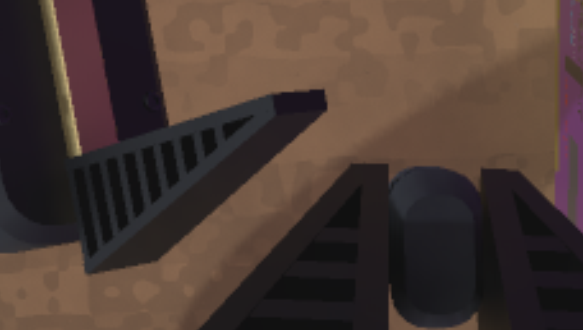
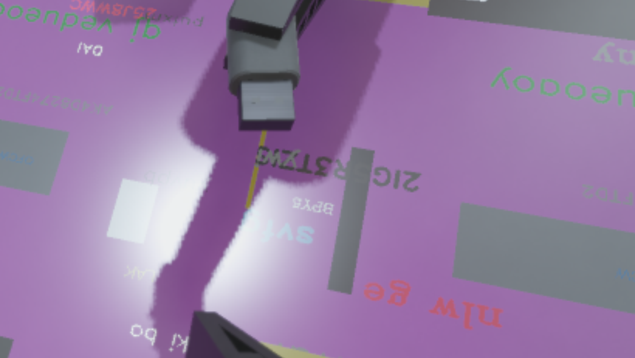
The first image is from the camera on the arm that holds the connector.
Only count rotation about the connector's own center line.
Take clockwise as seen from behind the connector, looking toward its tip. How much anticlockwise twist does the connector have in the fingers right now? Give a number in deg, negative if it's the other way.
4
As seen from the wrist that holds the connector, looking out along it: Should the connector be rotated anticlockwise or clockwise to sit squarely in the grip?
Clockwise
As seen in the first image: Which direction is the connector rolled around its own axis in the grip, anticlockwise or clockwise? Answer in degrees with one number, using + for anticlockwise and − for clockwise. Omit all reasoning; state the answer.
4
